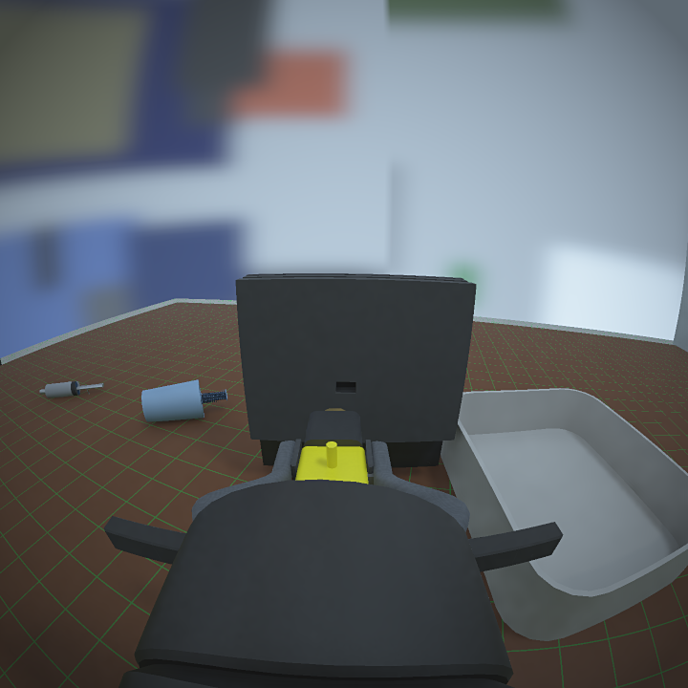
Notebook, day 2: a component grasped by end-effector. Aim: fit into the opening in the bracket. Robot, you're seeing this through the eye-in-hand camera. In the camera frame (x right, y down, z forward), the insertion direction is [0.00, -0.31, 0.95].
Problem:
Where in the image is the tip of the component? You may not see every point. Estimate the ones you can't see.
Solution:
(335, 411)
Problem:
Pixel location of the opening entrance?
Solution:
(345, 387)
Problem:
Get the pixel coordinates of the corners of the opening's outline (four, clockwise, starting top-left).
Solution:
(336, 382), (356, 382), (355, 392), (336, 392)
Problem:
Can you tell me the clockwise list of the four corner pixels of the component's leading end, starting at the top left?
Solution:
(329, 408), (341, 408), (341, 413), (329, 413)
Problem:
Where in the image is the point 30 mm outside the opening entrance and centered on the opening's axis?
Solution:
(346, 418)
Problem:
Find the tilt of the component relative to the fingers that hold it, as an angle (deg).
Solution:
0
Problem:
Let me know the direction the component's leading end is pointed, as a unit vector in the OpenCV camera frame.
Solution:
[0.00, -0.31, 0.95]
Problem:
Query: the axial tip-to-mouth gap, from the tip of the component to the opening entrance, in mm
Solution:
23.3
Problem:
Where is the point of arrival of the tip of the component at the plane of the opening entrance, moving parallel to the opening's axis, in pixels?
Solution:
(336, 387)
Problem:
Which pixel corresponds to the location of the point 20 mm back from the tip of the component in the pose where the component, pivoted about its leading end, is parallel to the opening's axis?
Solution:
(334, 437)
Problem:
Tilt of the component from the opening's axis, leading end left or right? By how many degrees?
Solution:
0°
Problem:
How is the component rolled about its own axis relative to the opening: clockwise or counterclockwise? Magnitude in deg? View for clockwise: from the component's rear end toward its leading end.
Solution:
1° counterclockwise
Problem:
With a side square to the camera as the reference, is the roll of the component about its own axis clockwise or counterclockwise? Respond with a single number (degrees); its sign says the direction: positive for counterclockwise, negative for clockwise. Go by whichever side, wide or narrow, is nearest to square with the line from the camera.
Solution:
+3
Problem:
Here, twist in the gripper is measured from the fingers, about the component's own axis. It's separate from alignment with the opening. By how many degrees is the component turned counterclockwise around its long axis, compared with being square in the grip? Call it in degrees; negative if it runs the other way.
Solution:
0
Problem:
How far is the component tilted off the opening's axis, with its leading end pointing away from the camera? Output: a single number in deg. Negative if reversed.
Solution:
0
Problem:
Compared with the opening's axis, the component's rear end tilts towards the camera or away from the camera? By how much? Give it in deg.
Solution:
0°
